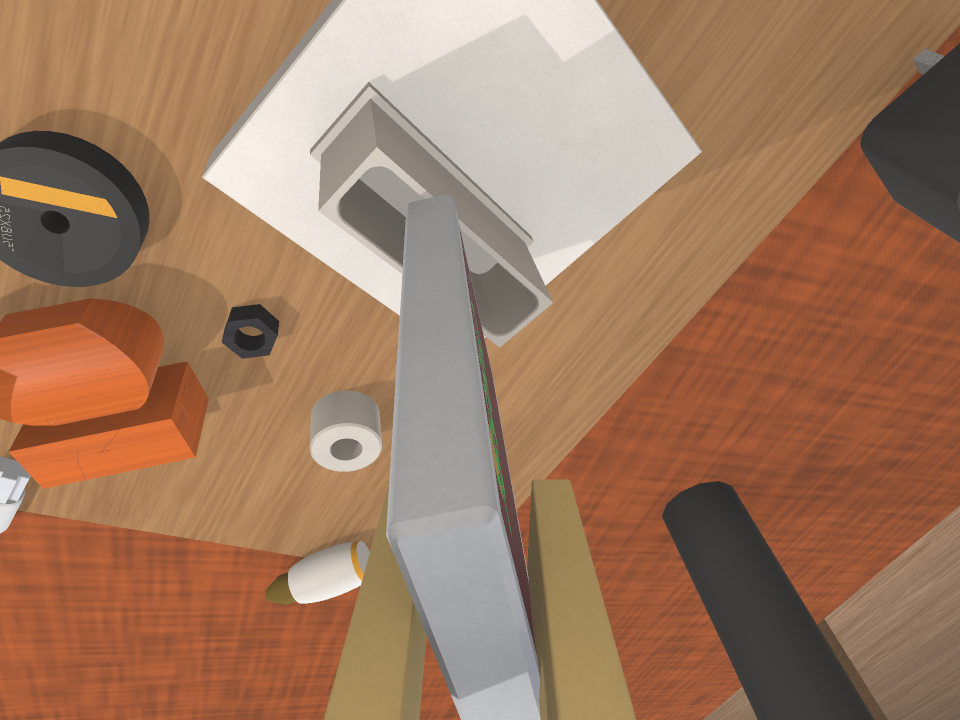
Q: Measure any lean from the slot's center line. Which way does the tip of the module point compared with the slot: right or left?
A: Right
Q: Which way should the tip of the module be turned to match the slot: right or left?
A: Left
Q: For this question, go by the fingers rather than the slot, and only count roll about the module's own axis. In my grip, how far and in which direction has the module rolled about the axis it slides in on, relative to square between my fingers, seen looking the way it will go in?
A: 11° counterclockwise
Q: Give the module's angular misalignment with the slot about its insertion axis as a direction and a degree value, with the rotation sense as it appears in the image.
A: clockwise 33 deg
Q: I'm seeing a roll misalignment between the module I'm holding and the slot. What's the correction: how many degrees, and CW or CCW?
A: 33° CCW
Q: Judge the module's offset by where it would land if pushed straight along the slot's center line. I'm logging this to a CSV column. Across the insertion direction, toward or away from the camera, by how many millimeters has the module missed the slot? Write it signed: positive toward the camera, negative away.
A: -8
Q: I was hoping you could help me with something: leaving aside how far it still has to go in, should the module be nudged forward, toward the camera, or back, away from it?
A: forward
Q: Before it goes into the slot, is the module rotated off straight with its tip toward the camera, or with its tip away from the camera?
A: It's rotated with its tip away from the camera.
